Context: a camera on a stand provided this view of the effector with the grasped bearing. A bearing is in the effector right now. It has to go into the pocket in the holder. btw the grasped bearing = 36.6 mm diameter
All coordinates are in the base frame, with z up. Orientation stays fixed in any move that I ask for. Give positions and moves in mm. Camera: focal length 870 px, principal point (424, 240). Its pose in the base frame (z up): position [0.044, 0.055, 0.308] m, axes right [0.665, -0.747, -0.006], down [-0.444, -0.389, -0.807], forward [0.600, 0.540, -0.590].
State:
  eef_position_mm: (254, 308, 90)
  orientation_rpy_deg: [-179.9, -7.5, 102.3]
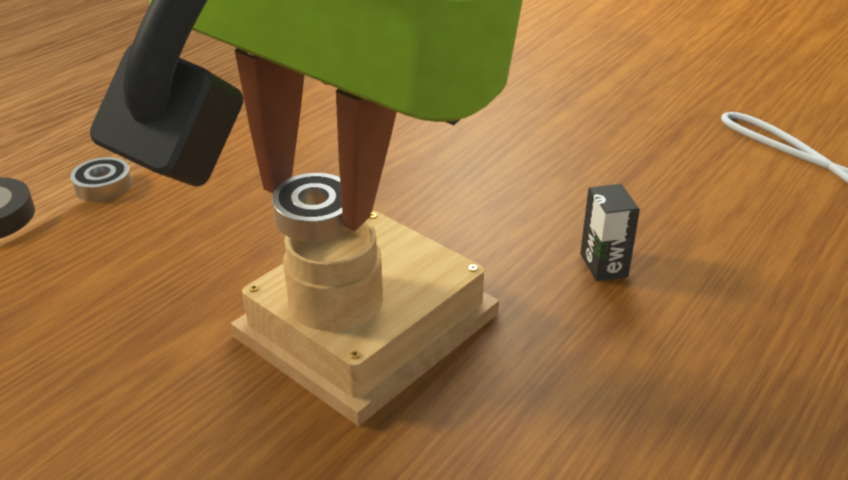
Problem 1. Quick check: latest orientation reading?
[-179.9, -7.5, 102.3]

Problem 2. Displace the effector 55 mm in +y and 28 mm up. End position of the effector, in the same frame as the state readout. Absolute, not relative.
(254, 363, 118)
